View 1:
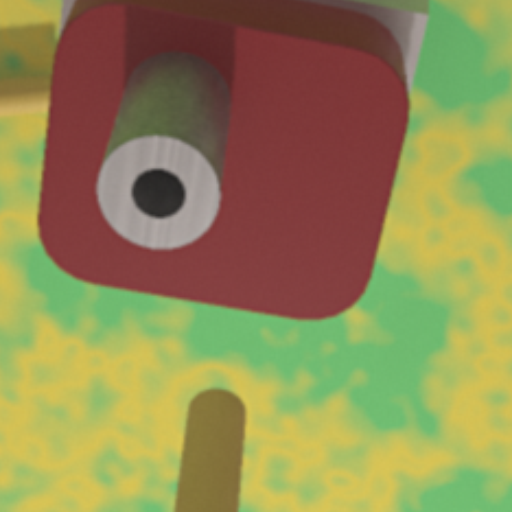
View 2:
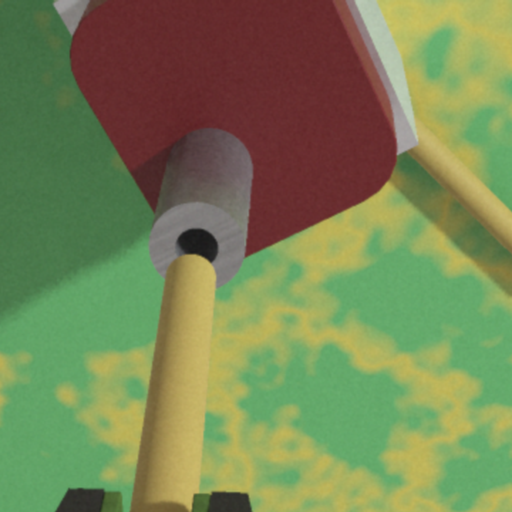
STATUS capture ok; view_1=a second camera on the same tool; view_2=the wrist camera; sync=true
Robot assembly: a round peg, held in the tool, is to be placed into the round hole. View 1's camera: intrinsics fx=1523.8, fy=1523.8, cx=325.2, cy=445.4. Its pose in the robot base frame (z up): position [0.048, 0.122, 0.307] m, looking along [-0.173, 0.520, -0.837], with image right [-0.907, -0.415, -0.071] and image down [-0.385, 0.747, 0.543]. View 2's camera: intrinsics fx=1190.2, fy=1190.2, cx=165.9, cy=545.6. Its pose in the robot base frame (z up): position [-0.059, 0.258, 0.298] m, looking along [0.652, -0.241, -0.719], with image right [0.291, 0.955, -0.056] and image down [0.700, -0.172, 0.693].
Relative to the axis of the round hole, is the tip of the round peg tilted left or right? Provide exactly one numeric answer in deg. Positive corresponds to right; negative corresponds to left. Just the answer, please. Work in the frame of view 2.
-1.3
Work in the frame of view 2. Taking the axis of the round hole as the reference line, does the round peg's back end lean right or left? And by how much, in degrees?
Right, 1.3 deg
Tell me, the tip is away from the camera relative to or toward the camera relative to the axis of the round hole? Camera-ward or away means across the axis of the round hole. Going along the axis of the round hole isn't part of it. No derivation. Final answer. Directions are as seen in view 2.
Toward
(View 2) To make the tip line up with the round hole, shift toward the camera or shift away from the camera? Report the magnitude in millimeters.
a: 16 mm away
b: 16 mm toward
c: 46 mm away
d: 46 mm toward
a
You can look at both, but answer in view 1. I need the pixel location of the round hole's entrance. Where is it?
[158, 193]
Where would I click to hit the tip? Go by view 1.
[217, 412]
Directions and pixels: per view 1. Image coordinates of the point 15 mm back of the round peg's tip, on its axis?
[209, 483]
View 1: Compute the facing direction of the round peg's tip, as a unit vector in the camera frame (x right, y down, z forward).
[0.00, -0.58, 0.81]
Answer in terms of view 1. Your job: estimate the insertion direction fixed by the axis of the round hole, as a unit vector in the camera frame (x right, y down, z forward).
[0.00, -0.56, 0.83]
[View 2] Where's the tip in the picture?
[190, 277]
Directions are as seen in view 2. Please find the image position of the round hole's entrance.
[196, 248]
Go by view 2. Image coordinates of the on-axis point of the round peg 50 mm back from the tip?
[167, 475]
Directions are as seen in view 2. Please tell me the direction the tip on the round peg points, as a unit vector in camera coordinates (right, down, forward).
[0.07, -0.63, 0.77]
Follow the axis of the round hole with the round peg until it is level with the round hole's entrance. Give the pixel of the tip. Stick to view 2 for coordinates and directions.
[209, 166]
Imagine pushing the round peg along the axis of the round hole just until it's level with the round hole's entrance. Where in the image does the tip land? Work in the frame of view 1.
[232, 265]
